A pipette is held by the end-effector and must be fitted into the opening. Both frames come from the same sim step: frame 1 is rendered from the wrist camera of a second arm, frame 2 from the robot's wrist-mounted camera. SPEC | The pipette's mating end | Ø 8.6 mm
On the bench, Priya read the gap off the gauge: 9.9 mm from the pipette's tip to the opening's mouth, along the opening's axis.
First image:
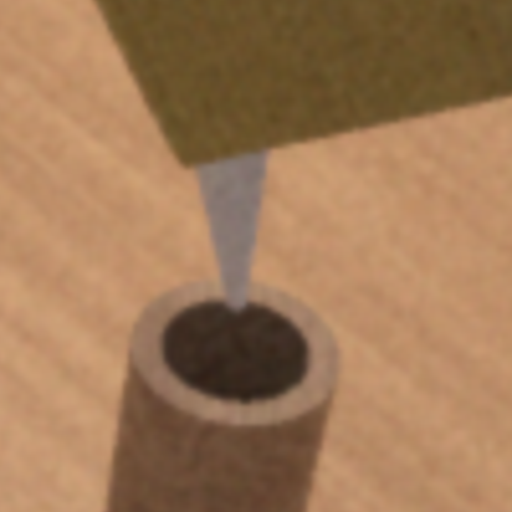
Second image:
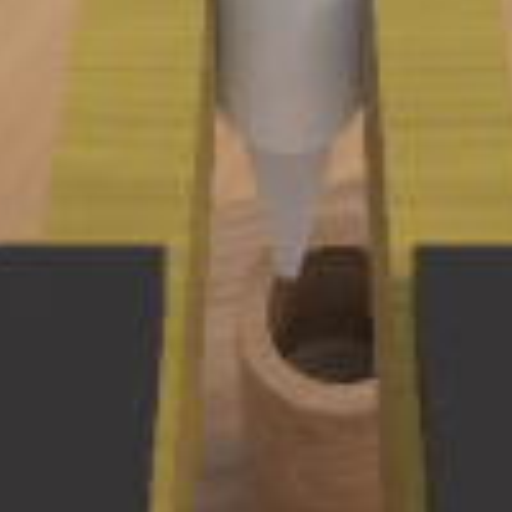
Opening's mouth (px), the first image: (235, 350)
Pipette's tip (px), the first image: (236, 302)
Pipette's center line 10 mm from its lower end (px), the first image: (232, 211)
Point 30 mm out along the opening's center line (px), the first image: (286, 87)
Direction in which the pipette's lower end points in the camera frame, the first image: [0.13, 0.68, 0.72]
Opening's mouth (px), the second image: (341, 314)
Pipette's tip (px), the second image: (288, 270)
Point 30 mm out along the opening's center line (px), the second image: (350, 172)
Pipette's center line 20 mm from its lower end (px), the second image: (289, 133)
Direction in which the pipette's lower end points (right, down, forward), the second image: [0.02, 0.68, 0.73]
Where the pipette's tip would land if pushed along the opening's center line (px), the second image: (288, 312)
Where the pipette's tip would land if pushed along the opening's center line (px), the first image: (221, 384)

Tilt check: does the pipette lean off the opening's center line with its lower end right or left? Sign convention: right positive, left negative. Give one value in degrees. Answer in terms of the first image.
10.1

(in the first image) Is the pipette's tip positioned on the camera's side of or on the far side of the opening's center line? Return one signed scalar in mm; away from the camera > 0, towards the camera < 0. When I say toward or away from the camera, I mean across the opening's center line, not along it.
-4.7

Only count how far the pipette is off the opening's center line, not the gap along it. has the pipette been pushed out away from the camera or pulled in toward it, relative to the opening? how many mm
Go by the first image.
pulled in toward the camera, 4.7 mm

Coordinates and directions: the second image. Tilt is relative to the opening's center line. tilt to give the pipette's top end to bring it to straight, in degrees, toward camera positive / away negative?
+10.2°

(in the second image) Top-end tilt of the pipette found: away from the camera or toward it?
The top end is tilted 10.2° away from the camera.
